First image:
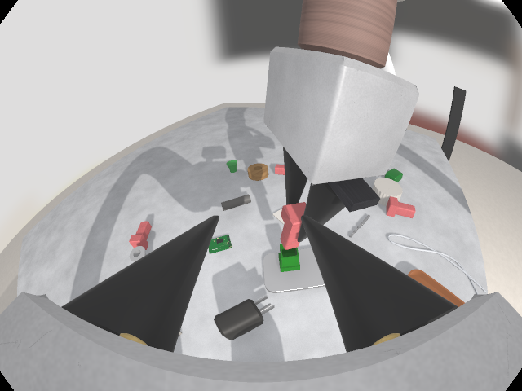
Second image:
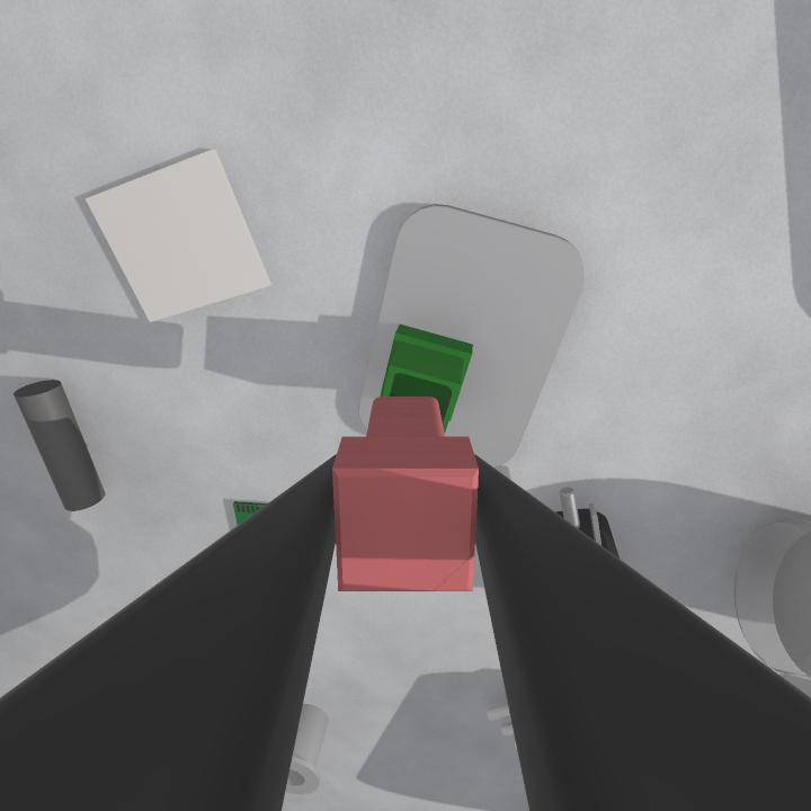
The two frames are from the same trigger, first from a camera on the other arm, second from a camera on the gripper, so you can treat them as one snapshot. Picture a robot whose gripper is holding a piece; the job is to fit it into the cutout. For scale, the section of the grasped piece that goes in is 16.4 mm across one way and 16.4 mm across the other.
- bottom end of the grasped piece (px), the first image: (289, 242)
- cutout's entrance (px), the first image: (289, 250)
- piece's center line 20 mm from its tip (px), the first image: (293, 231)
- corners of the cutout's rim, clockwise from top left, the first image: (280, 245), (295, 243), (297, 255), (282, 257)
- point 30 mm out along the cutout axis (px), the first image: (289, 232)
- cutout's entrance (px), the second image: (416, 406)
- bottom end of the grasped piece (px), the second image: (405, 427)
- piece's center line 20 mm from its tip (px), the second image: (405, 461)
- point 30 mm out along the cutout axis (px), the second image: (399, 466)
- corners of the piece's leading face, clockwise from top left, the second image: (372, 396), (438, 396), (437, 457), (373, 457)
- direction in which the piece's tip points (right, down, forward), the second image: [0.00, -0.32, 0.95]
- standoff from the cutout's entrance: 13.1 mm
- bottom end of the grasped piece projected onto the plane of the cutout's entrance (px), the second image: (412, 404)
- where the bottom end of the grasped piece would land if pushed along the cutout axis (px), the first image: (289, 249)
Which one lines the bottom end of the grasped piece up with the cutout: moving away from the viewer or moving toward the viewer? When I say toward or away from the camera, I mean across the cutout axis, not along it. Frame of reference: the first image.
toward
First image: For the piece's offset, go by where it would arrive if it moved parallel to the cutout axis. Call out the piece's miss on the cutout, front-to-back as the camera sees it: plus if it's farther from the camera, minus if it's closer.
+1.2 mm
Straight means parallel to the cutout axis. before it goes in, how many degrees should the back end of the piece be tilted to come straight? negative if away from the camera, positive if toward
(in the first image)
-4.3°
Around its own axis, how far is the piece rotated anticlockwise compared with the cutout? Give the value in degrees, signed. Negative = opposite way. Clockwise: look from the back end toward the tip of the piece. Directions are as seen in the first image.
14.2
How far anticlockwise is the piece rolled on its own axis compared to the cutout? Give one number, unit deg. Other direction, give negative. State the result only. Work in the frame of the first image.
14.2
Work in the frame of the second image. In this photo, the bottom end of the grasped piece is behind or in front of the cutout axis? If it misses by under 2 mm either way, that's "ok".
ok
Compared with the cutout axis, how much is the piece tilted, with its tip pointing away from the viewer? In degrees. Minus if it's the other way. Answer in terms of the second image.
10.0
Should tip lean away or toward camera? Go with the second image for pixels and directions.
toward
